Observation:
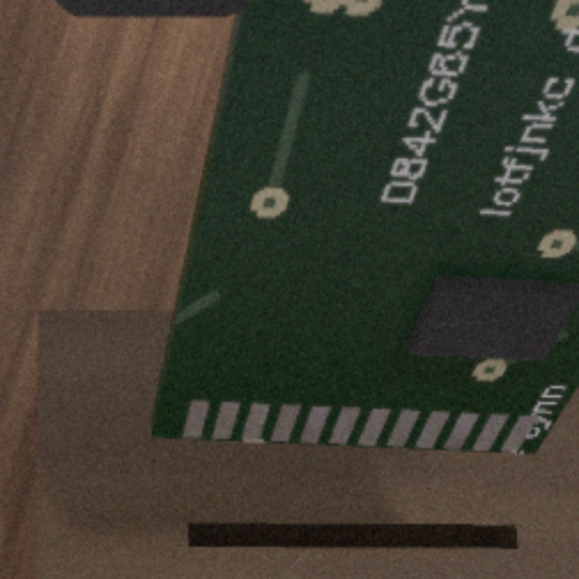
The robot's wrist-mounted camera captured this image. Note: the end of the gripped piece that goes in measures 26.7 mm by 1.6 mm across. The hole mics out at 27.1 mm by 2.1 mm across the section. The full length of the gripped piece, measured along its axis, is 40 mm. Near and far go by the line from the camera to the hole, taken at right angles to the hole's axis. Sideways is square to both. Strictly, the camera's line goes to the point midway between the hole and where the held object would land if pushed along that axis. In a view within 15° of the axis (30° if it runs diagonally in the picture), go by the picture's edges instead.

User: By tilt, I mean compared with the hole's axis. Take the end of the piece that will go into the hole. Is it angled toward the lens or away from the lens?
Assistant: Toward the lens
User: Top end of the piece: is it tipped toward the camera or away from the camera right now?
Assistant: away
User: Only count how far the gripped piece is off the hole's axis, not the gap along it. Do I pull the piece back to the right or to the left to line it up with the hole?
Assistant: right
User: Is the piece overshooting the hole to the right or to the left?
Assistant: left
